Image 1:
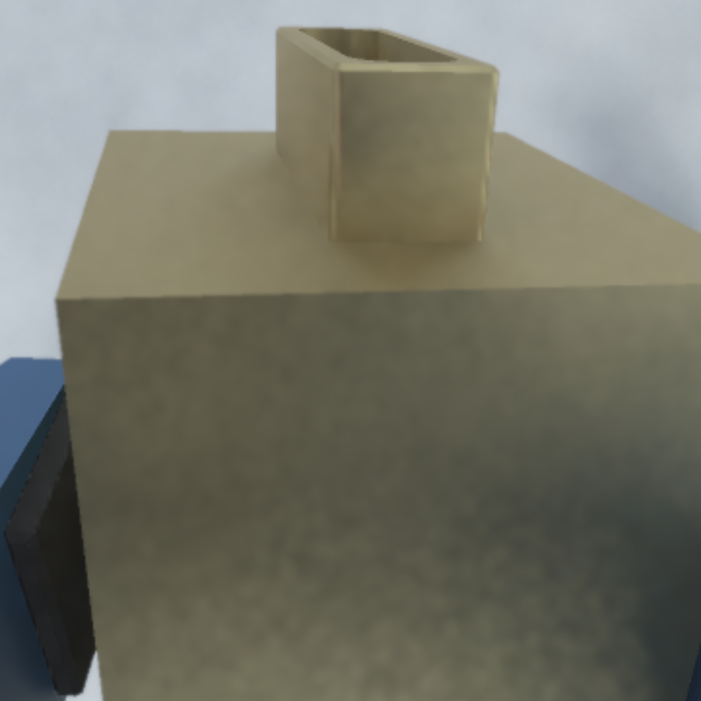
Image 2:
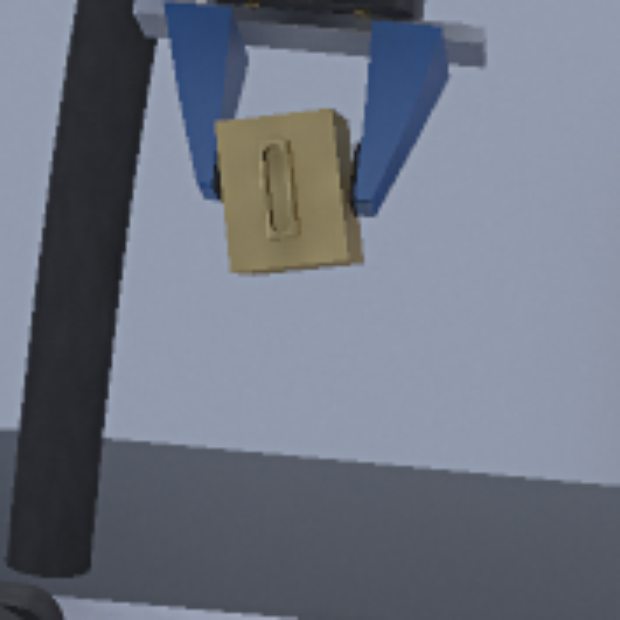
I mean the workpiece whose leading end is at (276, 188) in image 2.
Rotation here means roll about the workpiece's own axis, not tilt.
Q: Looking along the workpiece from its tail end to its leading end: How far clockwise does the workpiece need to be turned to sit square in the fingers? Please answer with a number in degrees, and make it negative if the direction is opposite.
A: -12
